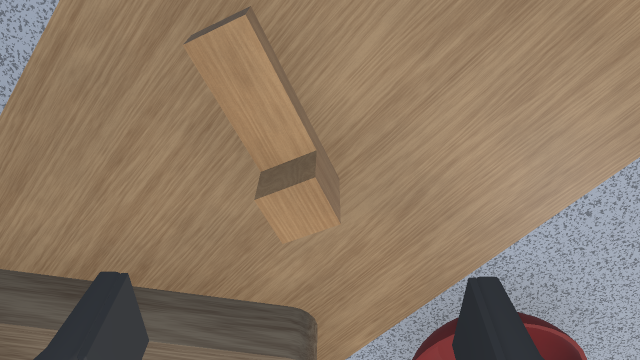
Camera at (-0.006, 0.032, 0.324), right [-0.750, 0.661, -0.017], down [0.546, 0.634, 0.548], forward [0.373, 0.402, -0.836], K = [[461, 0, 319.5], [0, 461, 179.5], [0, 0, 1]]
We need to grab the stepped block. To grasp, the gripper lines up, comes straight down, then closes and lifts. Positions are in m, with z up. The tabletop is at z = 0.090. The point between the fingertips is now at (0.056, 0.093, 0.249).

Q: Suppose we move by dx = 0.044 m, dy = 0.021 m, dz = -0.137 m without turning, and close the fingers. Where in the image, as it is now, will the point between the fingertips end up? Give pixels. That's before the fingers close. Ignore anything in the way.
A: (279, 167)

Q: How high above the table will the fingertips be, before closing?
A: 0.022 m

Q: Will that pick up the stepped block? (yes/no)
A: yes

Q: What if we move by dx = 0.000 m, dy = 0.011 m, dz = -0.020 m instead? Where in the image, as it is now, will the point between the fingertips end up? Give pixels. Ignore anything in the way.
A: (329, 275)

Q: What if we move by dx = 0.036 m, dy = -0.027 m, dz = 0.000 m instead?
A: (115, 315)
